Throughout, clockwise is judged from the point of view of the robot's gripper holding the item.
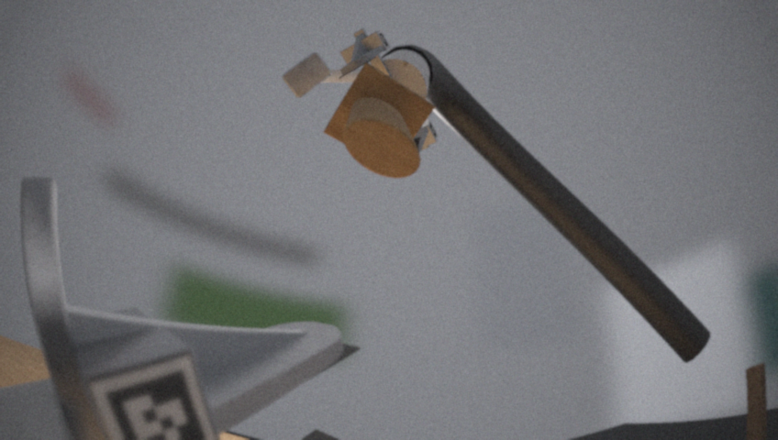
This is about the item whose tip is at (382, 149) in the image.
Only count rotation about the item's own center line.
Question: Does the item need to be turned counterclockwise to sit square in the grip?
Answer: yes
